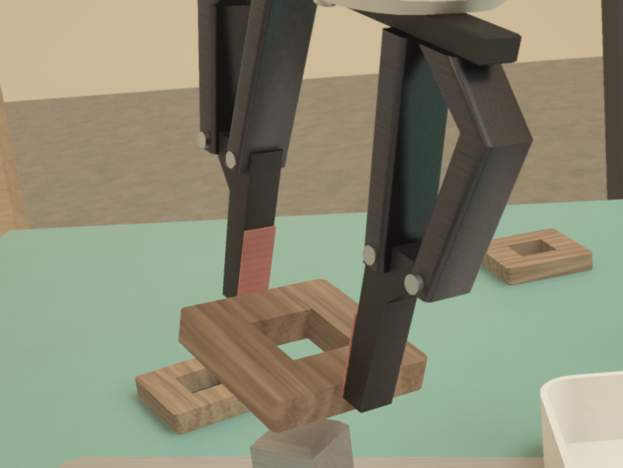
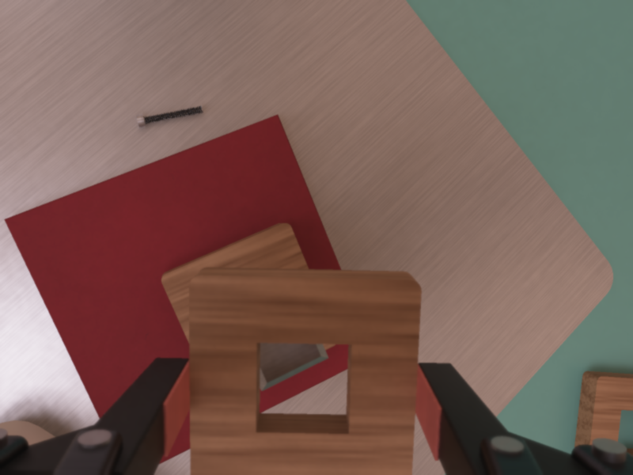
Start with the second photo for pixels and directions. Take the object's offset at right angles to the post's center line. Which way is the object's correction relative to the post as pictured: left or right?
Left
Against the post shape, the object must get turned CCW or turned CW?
CCW
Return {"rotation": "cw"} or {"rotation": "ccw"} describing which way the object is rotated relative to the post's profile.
{"rotation": "cw"}
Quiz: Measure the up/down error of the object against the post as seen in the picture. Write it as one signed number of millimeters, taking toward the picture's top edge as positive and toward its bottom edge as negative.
-3 mm
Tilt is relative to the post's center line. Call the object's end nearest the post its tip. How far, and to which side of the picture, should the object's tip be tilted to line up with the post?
13° to the left
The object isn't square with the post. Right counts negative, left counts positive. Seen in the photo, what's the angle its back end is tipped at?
13°
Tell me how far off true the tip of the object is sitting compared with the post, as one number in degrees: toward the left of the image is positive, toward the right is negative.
-13°
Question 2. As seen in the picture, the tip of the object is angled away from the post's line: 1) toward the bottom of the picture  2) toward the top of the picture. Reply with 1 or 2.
2
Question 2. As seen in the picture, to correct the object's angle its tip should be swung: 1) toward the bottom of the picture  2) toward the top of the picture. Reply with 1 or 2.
1
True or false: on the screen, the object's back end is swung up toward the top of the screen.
False
